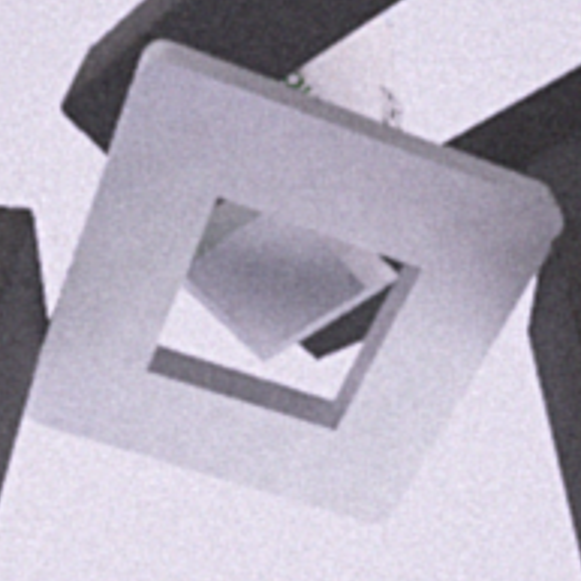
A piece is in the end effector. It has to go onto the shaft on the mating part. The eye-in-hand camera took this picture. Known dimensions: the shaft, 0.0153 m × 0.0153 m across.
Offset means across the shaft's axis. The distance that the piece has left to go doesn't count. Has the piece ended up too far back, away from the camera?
No
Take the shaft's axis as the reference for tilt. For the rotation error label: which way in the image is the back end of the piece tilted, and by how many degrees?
Right, 2°
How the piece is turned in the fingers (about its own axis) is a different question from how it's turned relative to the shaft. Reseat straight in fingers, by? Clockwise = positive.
-21°
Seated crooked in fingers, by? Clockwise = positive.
+21°
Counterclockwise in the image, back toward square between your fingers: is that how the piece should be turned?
Yes
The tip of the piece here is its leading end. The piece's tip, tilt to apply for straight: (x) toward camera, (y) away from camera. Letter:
x
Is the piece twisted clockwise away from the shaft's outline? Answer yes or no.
No
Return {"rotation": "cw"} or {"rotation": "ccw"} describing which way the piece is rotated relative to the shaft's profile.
{"rotation": "ccw"}
